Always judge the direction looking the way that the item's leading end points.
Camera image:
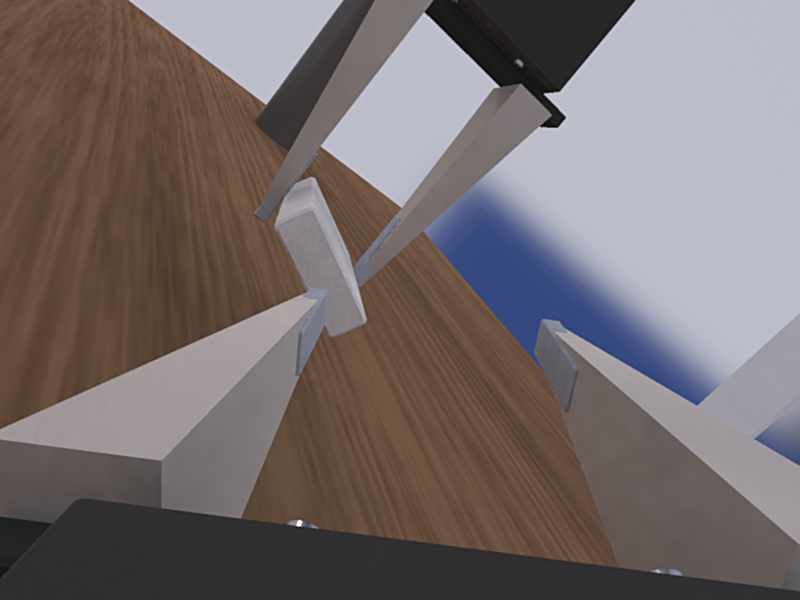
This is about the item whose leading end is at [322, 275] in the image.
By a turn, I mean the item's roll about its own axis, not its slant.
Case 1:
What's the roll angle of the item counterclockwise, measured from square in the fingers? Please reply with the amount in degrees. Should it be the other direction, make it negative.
+28
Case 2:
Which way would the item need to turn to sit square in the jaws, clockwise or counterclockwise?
clockwise
